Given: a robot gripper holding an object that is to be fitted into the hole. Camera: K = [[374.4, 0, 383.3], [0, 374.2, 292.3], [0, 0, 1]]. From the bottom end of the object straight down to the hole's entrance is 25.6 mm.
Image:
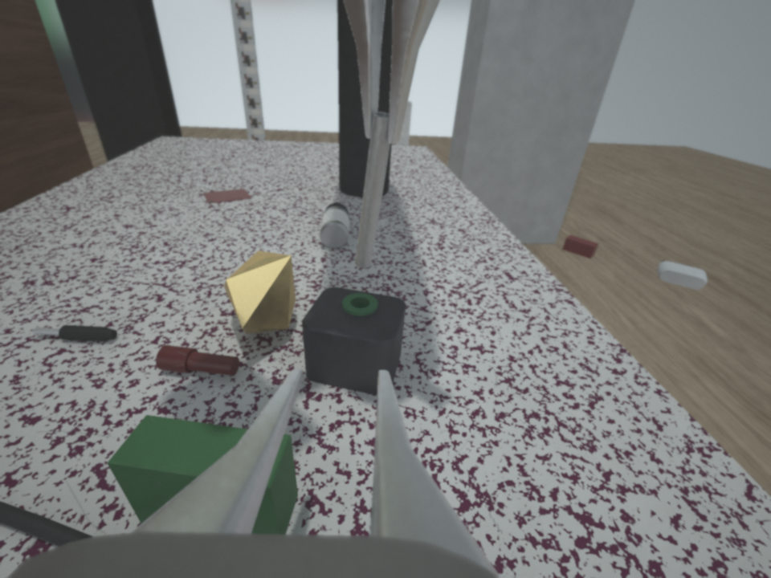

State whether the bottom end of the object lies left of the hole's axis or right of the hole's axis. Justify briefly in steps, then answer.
Tip at [363, 263], hole at [360, 302]
Gap along the axis ≈ 25.6 mm
Pushed straight in, it lands at [361, 303]
Its miss has a component of 1.8 px right
Scale that way ≈ 1.77 px/mm
Offset = 1.8 / 1.77 = 1.0 mm
Answer: Right

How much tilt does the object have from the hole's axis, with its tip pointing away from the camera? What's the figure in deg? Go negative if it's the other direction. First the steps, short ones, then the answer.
If it were straight, the object would be seen about 62° from end-on
It's seen about 55° from end-on
Its back end leans 62 - 55 = 7° closer to the camera, so its tip points farther from the camera
Answer: 7

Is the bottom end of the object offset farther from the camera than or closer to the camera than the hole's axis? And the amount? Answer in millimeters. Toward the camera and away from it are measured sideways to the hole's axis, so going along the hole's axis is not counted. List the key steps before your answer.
Tip at [363, 263], hole at [360, 302]
Gap along the axis ≈ 25.6 mm
Pushed straight in, it lands at [361, 303]
Its miss has a component of 0.9 px closer to the camera
Scale that way ≈ 0.99 px/mm
Offset = 0.9 / 0.99 = 0.9 mm
Answer: 0.9 mm closer
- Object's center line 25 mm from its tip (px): [368, 221]
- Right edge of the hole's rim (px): [369, 302]
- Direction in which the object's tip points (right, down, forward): [-0.15, 0.77, 0.63]
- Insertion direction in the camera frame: [-0.06, 0.84, 0.53]
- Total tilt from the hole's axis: 9°
